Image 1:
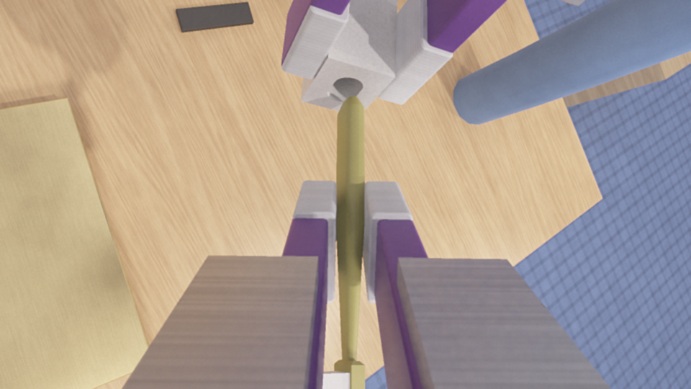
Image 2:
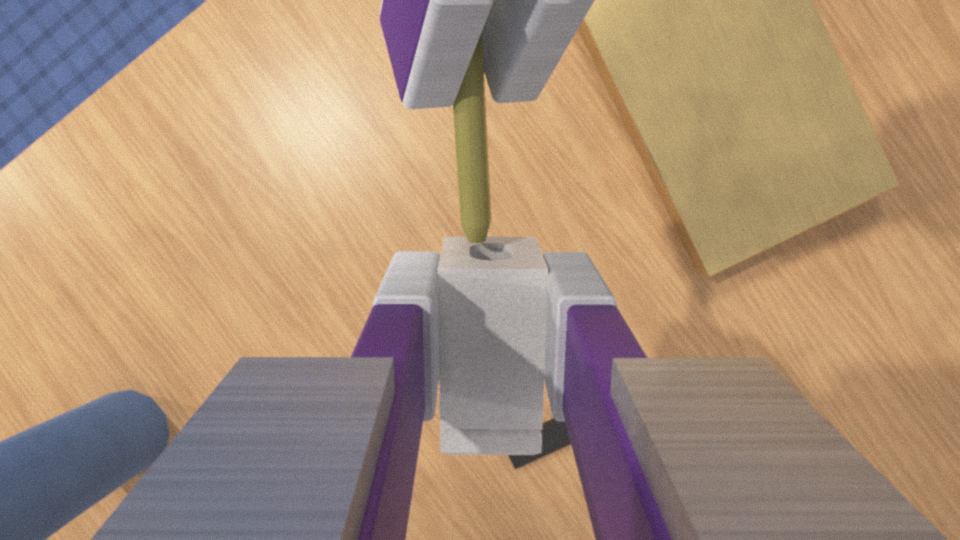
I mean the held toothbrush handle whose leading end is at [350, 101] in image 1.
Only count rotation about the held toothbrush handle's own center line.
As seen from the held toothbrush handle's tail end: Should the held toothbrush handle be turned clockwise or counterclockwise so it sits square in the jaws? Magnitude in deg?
25 degrees counterclockwise
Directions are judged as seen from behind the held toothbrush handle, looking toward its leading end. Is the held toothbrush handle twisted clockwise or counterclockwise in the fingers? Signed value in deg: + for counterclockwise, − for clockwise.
-25
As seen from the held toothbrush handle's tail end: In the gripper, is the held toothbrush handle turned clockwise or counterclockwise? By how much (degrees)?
25 degrees clockwise
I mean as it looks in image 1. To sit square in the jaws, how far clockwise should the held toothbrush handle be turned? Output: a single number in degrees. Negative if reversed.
-25
